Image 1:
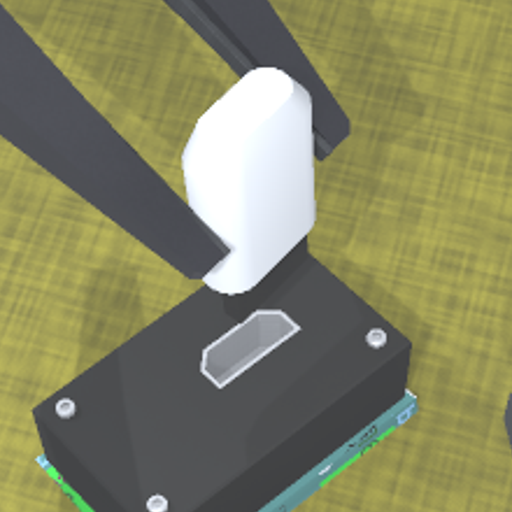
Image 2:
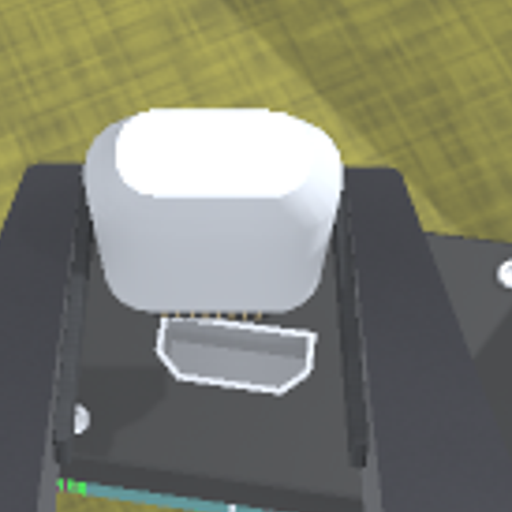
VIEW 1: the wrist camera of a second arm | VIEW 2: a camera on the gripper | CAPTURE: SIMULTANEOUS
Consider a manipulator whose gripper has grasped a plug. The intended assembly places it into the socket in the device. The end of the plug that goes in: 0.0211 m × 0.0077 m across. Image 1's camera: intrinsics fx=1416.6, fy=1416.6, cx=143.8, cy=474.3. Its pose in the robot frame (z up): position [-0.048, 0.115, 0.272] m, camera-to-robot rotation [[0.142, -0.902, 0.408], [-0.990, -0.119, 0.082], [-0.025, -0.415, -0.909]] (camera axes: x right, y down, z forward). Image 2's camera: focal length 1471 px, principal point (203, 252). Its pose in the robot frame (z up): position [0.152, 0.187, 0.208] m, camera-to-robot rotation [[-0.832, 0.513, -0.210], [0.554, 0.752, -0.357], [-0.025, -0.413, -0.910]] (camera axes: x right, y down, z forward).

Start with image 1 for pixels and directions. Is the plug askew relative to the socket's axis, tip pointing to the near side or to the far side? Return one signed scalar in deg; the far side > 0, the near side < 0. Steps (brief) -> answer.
If it were straight, the plug would be seen about 37° from end-on
It's seen about 36° from end-on
Its back end leans 37 - 36 = 1° to the near side, so its tip points to the far side
Answer: 1
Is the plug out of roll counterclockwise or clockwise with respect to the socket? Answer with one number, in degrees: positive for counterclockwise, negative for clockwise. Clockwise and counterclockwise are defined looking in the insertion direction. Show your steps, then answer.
Across its tip, its midline runs from (227, 315) to (294, 249)
Matched to the socket, that would run from (222, 311) to (299, 253)
So it's rolled about 8° counterclockwise
Answer: 8
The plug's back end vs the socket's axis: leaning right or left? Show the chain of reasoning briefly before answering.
Tip at (261, 282)
50 mm back along its center line: (245, 115)
If it were straight, that would be at (256, 111)
The difference has a component of 11.6 px left
At about 5.71 px/mm, that's 11.6 / 5.71 = 2.0 mm
Its back end leans asin(2.0 / 50) = 2° that way, so its tip points right
Answer: left
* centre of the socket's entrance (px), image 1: (245, 344)
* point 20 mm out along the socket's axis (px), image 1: (243, 290)
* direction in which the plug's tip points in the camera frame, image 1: [0.13, 0.47, 0.87]
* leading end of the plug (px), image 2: (212, 292)
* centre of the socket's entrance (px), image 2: (234, 354)
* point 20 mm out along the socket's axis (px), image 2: (231, 317)
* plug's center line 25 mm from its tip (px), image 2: (212, 235)
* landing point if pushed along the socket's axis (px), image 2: (217, 336)
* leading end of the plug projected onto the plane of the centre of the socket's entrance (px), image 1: (262, 343)
